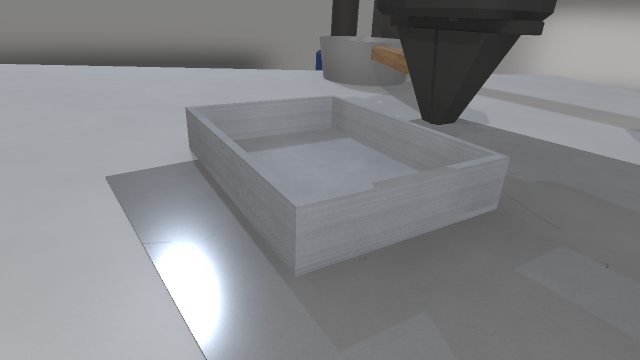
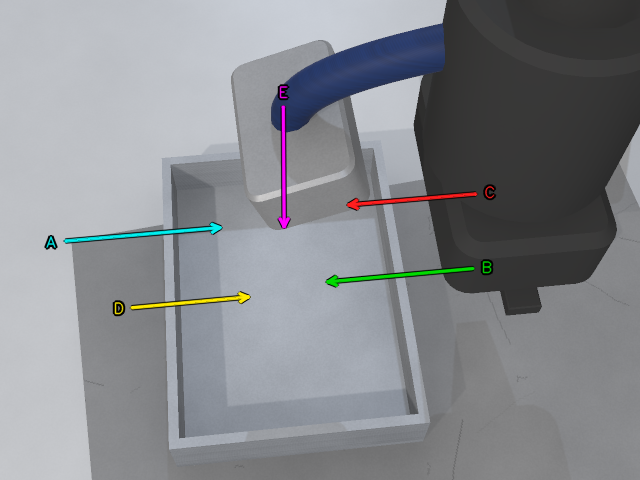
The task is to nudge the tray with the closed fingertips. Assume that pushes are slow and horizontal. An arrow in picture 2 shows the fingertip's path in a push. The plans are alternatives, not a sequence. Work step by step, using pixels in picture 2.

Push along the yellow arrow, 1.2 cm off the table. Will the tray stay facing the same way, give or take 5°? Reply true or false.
Center of mass: (286, 297)
Path: (132, 307) to (248, 297)
The line of the push goes through the center of mass.
That leaves almost no lever to turn it.
Answer: true

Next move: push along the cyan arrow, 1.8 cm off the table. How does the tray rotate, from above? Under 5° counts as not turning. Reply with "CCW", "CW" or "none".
Center of mass: (286, 297)
Path: (65, 241) to (219, 227)
Looking along the push, its line passes 3.3 cm left of the center of mass.
Pushing on the left turns it clockwise.
Answer: CW
